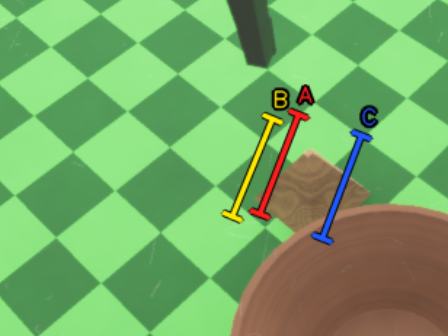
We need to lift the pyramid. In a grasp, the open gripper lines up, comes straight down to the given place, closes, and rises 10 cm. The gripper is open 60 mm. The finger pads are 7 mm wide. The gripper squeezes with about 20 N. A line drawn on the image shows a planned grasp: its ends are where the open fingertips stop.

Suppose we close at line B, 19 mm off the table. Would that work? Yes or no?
No
